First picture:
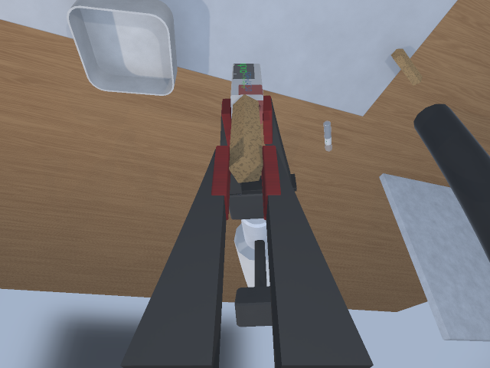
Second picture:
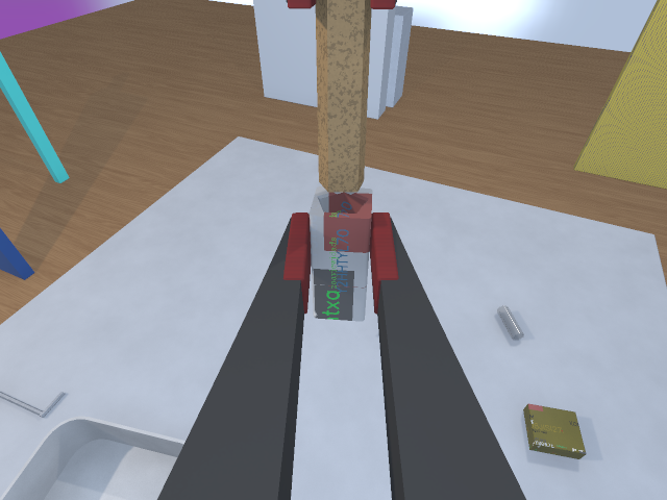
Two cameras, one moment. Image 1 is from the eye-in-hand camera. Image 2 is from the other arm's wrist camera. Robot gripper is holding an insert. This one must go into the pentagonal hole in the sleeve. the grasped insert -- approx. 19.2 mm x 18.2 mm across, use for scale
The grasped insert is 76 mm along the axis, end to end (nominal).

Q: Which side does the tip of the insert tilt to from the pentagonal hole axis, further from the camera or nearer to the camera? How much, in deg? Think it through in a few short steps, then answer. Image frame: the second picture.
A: If it were straight, the insert would be seen about 64° from end-on
It's seen about 68° from end-on
Its back end leans 68 - 64 = 4° further from the camera, so its tip points nearer to the camera
So: Nearer, 4°
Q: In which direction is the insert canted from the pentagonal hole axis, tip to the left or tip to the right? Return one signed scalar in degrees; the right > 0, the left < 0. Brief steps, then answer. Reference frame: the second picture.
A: Tip at [341, 184]
50 mm back along its center line: [343, 50]
If it were straight, that would be at [343, 51]
The difference has a component of 0.0 px to the left
At about 2.89 px/mm, that's 0.0 / 2.89 = 0.0 mm
Its back end leans asin(0.0 / 50) = 0° that way
So: 0
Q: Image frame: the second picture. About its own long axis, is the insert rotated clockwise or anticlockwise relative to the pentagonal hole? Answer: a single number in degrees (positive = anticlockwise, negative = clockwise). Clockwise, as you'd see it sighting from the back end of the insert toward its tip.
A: 8
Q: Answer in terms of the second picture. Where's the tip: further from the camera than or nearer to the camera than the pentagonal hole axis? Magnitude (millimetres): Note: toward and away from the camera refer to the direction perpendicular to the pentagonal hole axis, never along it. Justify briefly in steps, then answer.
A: The second picture: tip at [341, 184], pentagonal hole at [342, 201]
The first picture: tip at [246, 107], pentagonal hole at [247, 110]
Let g be the gap along the axis, d the offset away from the second picture's camera, and s the offset to the right in the second picture
s ≈ -0.3 mm
In the second picture it looks 7.1 mm out along the axis: 0.88 g + 0.48 d = 7.1
In the first picture it looks -2.3 mm out along the axis: 0.51 g - 0.86 d - 0.05 s = -2.3
Solving: g = 5.0 mm, d = 5.6 mm
So: Further, 5.6 mm
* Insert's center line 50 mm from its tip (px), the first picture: [246, 144]
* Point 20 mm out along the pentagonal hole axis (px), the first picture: [247, 124]
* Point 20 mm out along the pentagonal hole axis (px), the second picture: [343, 155]
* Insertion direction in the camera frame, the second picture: [0.00, 0.81, 0.59]
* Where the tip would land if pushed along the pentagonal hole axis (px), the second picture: [341, 194]
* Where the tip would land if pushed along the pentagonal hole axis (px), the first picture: [246, 103]
